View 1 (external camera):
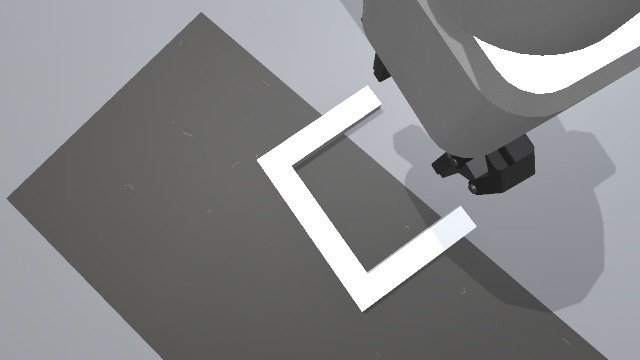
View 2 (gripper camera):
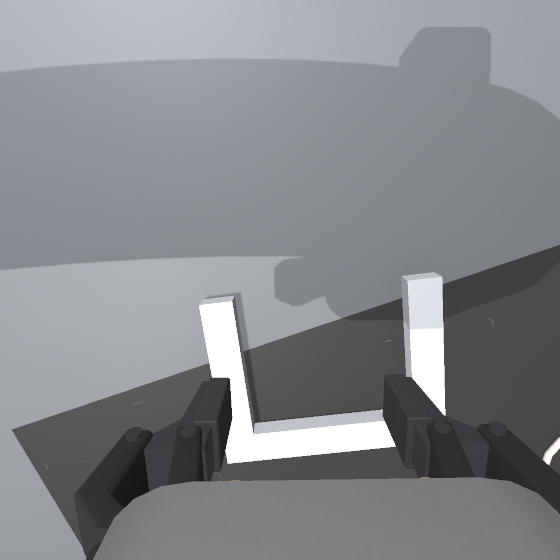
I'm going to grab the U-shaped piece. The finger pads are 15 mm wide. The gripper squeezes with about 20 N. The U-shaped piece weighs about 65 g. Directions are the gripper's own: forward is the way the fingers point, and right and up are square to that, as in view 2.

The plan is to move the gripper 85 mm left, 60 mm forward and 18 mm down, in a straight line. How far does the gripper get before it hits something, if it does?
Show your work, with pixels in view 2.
Path of the gripper's tip: (307, 397) to (141, 370)
Height above the table: 94 mm to 34 mm
Nothing is in the way.
Answer: All the way
